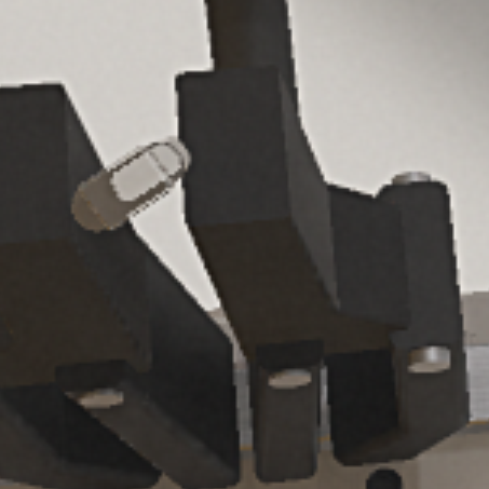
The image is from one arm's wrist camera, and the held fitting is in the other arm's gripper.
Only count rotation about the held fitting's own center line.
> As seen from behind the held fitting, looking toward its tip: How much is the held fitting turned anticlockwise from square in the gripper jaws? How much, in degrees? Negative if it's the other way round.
-29

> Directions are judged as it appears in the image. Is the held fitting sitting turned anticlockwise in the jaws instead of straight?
yes

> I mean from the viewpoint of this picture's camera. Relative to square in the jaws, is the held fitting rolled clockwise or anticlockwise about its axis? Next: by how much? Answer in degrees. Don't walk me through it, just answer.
anticlockwise, 29°
